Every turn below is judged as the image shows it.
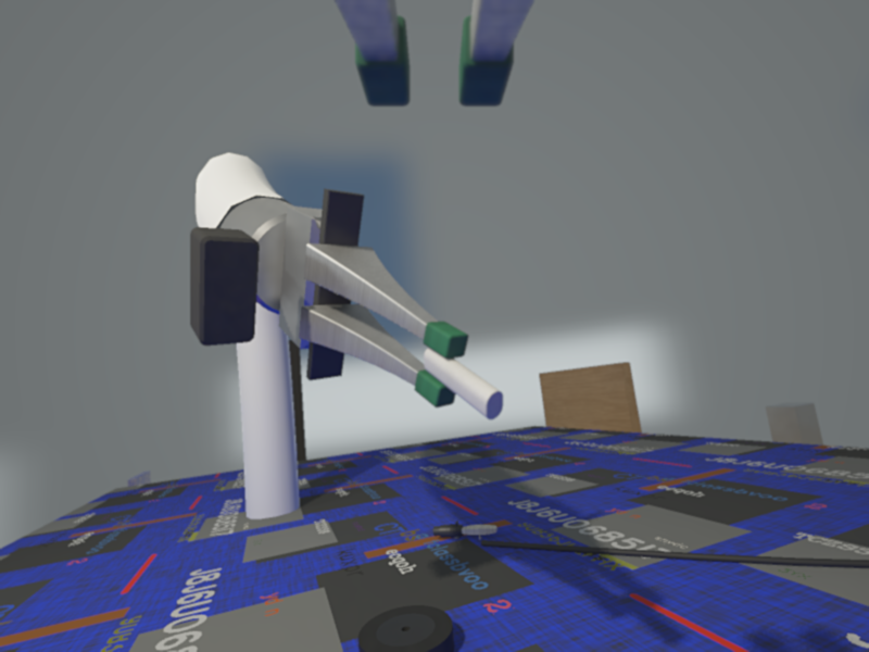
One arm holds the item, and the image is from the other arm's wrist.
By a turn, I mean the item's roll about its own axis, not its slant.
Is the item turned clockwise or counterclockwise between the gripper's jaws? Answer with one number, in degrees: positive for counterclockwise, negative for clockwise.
+15.7
